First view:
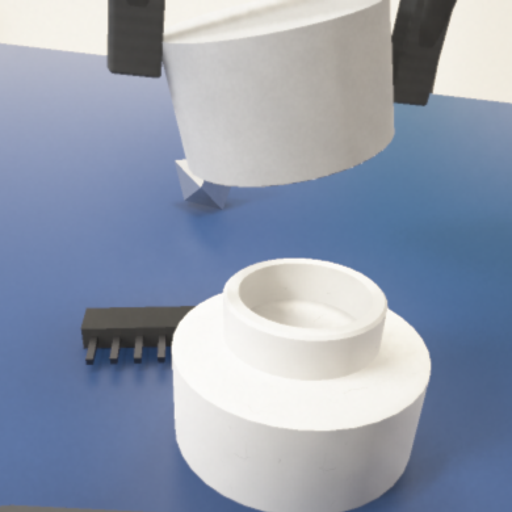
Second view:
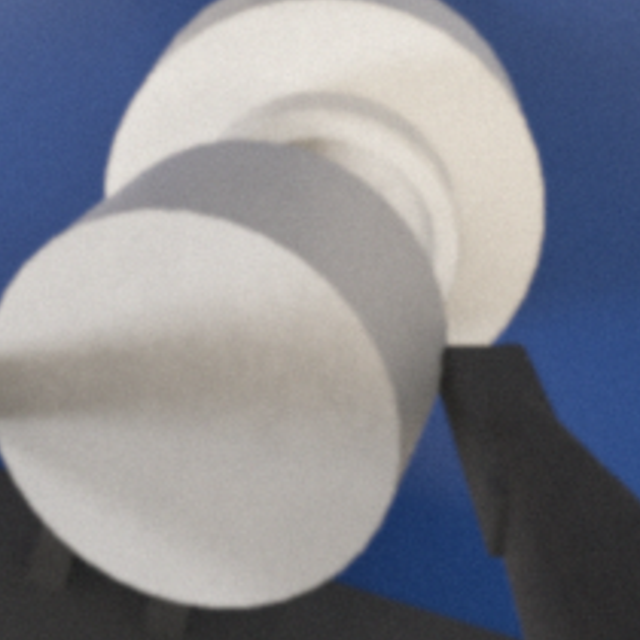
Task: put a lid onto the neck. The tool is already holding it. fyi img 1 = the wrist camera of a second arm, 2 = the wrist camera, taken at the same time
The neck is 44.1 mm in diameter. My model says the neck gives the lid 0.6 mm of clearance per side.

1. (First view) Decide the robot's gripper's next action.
Swing the lid's rear end 12° right and 5° away from the camera, pivoting on its leading end. Shift the lid 7 mm right and 2 mm towards the camera. Then guide it straight on.
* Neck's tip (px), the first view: [305, 292]
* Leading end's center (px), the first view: [288, 144]
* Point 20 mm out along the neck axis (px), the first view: [312, 222]
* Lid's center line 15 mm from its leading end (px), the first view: [279, 78]
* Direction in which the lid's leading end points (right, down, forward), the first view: [0.17, 0.81, 0.56]
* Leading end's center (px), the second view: [259, 323]
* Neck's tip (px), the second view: [319, 251]
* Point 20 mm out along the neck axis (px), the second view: [313, 300]
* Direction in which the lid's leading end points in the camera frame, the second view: [0.32, -0.36, 0.88]
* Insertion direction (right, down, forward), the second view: [0.10, -0.38, 0.92]
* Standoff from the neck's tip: 39 mm
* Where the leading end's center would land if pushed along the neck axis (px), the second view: [279, 222]
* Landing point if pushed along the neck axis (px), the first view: [278, 287]
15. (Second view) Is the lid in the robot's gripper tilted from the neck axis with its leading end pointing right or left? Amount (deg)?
13° right
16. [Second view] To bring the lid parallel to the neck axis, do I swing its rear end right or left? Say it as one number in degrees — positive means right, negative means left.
13
